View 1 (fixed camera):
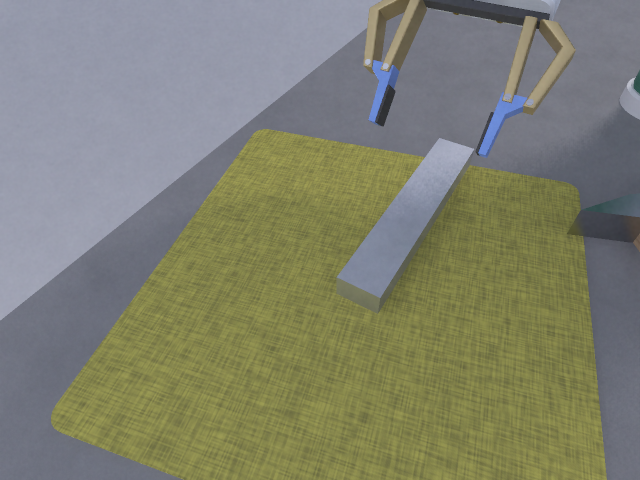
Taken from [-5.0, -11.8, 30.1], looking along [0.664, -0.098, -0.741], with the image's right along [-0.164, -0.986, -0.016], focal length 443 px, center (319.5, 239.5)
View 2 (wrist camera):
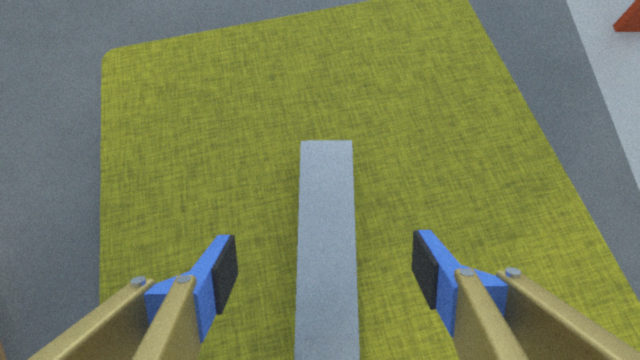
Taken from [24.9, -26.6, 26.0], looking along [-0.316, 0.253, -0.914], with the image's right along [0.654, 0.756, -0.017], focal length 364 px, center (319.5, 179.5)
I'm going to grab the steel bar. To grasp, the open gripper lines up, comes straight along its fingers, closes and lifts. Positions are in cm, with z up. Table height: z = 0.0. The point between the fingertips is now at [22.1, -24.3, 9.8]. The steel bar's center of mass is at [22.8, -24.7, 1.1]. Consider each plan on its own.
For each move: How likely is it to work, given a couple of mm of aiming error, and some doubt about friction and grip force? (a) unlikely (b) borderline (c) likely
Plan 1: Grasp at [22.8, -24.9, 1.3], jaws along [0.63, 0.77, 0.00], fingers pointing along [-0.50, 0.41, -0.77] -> b
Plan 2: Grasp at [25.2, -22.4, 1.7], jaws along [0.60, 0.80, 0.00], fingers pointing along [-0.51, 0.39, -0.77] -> a
